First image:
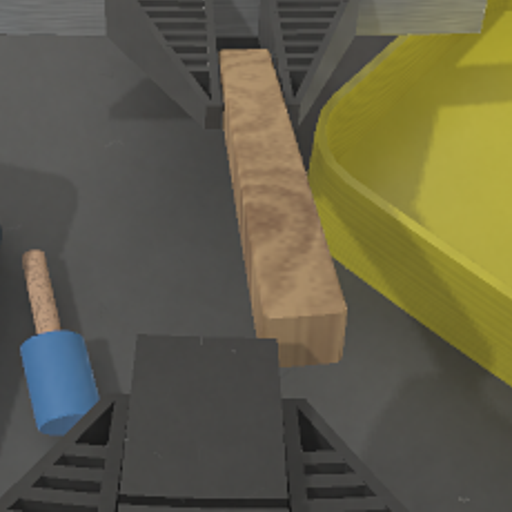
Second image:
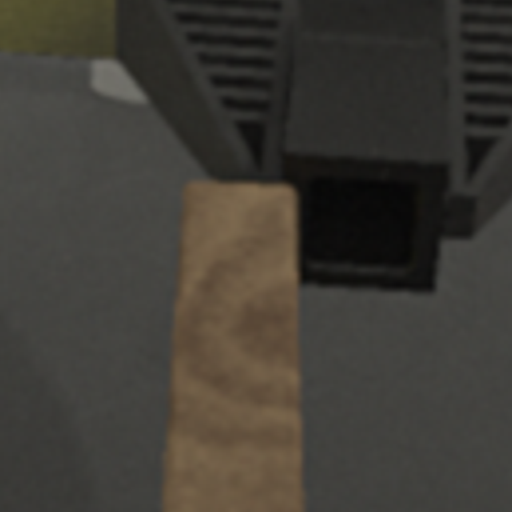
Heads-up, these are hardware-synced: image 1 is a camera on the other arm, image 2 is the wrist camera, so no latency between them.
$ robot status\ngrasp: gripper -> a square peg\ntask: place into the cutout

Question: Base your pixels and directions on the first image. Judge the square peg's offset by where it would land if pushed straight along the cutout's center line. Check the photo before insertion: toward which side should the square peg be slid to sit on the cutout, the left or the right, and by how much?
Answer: The left, 13.1 mm

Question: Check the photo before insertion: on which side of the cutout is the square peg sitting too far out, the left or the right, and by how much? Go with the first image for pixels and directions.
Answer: The right, 13.1 mm

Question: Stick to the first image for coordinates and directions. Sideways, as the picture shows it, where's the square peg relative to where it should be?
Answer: Too far right

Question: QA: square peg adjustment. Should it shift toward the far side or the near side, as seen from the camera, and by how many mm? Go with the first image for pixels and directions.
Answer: Far side, 1.8 mm

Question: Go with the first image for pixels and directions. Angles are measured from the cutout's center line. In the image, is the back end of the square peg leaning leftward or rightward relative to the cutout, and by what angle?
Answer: Leftward, 5°

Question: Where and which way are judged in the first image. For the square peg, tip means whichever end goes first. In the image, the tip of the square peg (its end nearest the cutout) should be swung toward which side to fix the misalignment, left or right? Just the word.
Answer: left

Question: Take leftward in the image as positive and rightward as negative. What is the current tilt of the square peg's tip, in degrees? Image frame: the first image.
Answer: -5°

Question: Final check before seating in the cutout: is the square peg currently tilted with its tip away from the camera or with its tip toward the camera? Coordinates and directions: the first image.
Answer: It is tilted with its tip 3° toward the camera.

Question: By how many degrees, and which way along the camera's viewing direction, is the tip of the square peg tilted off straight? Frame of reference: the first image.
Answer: 3° toward the camera

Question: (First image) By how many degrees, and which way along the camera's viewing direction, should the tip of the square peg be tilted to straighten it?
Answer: 3° away from the camera
